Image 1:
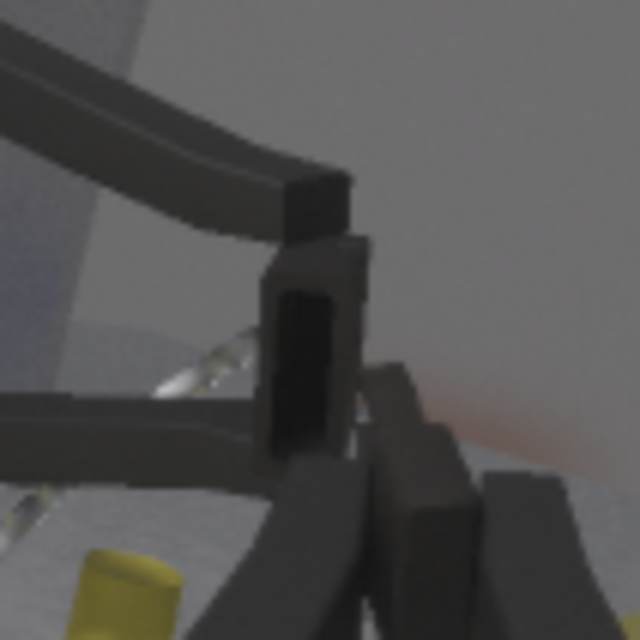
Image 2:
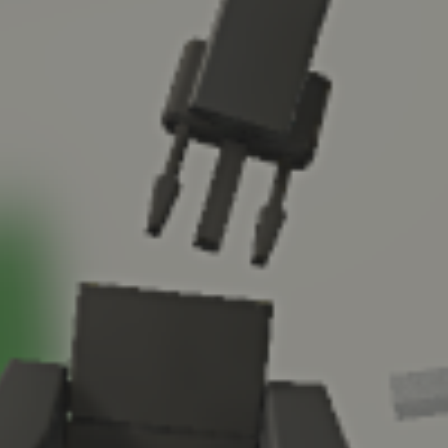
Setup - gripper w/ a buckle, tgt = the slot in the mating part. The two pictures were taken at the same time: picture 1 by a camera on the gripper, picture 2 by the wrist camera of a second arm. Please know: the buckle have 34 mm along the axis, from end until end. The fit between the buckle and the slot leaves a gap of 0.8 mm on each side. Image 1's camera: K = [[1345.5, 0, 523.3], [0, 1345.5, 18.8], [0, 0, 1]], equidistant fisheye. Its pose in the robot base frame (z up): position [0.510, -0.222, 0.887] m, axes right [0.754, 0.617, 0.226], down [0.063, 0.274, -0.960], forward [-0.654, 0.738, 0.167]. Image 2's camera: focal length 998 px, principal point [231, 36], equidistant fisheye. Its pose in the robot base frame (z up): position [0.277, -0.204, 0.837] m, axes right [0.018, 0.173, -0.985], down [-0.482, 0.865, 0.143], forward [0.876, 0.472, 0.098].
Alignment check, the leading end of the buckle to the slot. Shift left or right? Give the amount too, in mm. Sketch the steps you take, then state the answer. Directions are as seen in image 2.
Tip at [206, 247], slot at [177, 292]
Gap along the axis ≈ 7.5 mm
Pushed straight in, it lands at [201, 294]
Its miss has a component of 24.6 px right
Scale that way ≈ 6.58 px/mm
Offset = 24.6 / 6.58 = 3.7 mm
Final answer: left, 3.7 mm

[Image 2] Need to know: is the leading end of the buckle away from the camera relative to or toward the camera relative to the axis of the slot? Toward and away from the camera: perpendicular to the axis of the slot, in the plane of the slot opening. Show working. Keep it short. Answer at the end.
Image 2: tip at [206, 247], slot at [177, 292]
Image 1: tip at [378, 434], slot at [301, 379]
Let g be the gap along the axis, d the offset away from image 2's camera, and s the offset to the right in image 2
s ≈ 3.7 mm
In image 2 it looks 7.7 mm out along the axis: 1.0 g + 0.02 d = 7.7
In image 1 it looks 11.2 mm across the axis (right is positive): 0.94 d + 0.34 s = 11.2
Solving: g = 7.5 mm, d = 10.6 mm
Final answer: away

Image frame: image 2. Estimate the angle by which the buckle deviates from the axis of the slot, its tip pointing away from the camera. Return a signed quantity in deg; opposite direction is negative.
-15

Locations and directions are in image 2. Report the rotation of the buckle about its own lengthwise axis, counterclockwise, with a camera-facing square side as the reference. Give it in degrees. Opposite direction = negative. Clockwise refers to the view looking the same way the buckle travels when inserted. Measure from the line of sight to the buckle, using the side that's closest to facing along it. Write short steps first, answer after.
Across its tip, its midline runs from [146, 229] to [266, 263]
Square to the camera, that would run from [146, 229] to [266, 263]
So it's rolled about 0°
Final answer: 0

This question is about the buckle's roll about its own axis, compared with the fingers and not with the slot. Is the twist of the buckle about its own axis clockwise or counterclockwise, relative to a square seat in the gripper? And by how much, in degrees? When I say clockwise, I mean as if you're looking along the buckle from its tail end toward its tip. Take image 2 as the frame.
counterclockwise, 1 deg

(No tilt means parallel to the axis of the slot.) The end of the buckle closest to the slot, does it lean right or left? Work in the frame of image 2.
It leans left.

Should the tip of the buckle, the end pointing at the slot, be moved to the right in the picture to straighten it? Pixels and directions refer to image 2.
Yes
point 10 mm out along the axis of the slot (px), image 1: [290, 405]
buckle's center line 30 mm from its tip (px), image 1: [429, 580]
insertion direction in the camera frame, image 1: [-0.03, -0.05, 1.00]
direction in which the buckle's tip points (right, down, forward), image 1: [-0.27, -0.24, 0.93]
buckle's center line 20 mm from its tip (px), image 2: [238, 135]
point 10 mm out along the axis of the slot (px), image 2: [183, 225]
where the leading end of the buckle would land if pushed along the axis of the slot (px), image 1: [382, 413]

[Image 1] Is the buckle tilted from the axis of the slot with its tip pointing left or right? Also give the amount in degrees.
left, 17 deg
